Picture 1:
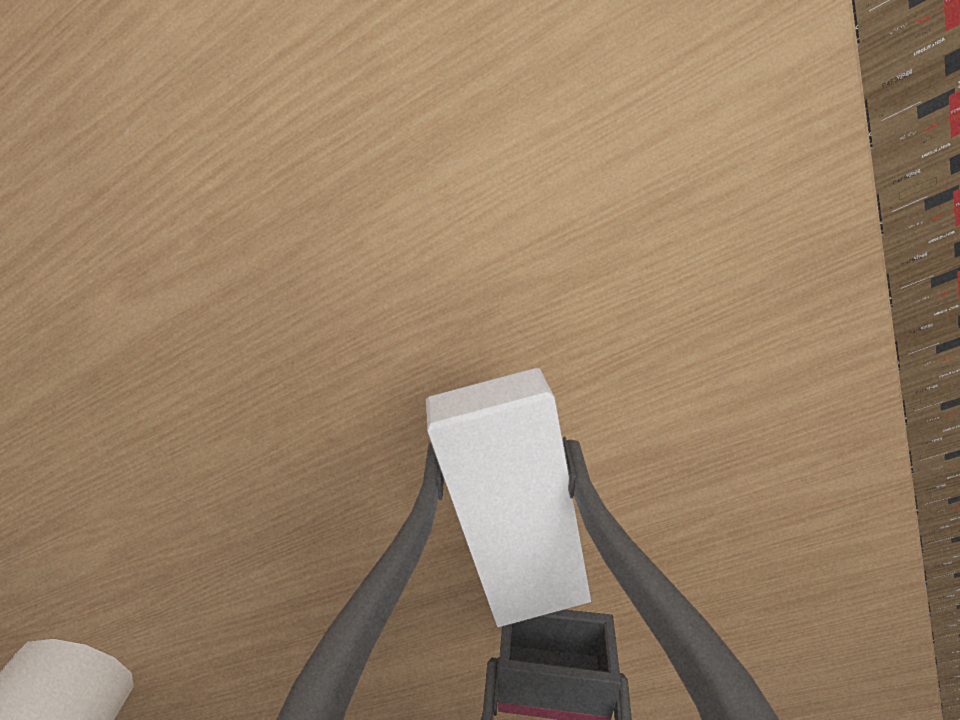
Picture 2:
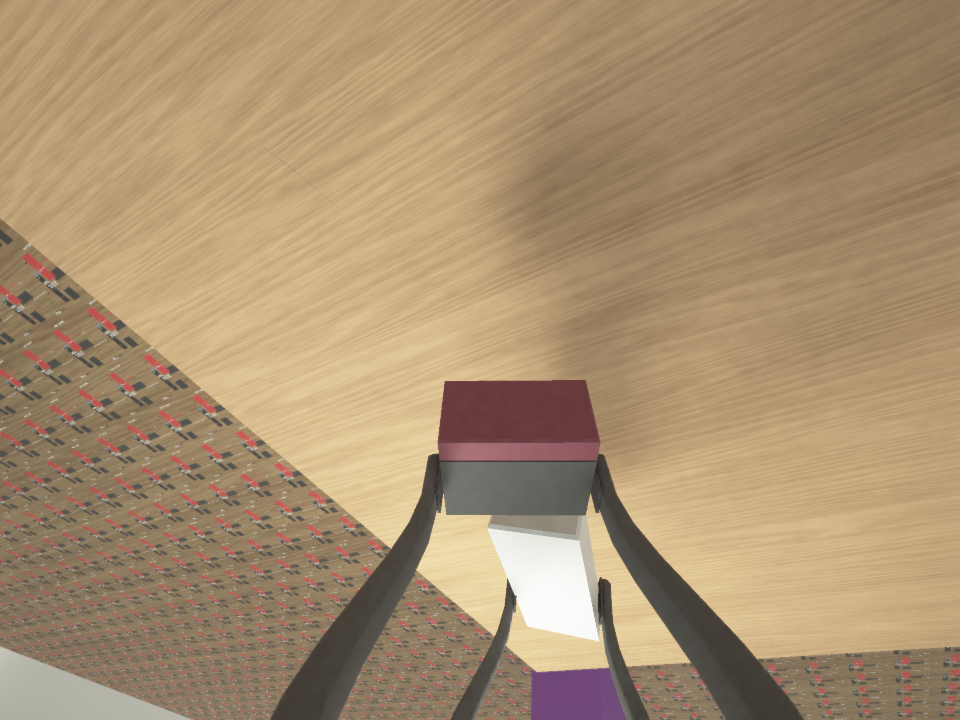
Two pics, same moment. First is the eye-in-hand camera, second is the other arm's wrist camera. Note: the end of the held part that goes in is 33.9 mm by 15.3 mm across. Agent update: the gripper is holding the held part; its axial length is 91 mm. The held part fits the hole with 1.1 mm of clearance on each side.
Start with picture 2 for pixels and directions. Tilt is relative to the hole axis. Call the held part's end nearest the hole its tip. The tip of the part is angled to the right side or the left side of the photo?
It is angled to the left side.
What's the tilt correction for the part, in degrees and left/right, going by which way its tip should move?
12° right
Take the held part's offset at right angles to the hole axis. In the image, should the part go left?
Yes
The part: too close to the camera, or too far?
Too far
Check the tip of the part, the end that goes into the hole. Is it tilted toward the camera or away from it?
Toward the camera
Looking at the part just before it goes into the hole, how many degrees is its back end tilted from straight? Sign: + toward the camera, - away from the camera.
-2°
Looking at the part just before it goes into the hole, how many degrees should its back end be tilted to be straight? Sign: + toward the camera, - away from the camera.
+2°
